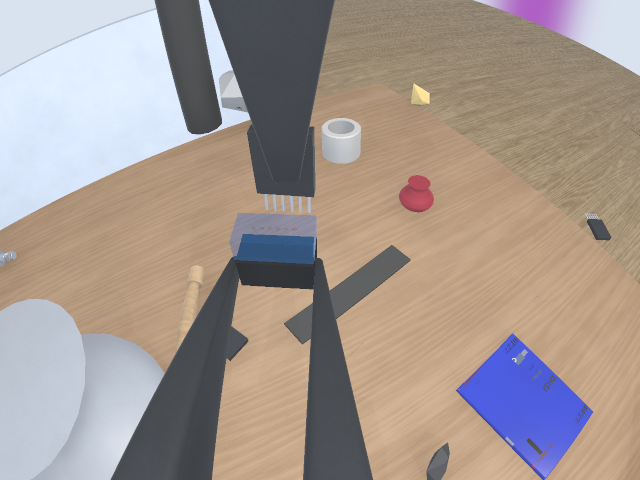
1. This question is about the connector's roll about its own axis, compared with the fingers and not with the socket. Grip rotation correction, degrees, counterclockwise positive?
+10°

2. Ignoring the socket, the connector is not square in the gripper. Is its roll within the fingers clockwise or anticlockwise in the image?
Clockwise

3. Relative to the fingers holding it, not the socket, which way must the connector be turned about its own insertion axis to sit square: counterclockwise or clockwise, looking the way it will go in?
Counterclockwise

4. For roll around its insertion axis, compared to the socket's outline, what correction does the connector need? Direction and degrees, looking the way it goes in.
Counterclockwise 3°

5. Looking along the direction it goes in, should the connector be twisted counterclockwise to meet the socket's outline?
Yes.

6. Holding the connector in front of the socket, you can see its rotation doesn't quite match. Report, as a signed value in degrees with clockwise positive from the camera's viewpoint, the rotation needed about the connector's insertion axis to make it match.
-3 degrees

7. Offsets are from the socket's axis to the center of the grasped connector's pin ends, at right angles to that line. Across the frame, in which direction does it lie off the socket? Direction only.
right

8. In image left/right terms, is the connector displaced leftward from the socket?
No

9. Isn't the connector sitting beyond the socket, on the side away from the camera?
Yes

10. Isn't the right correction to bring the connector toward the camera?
Yes

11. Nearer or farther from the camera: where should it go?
nearer
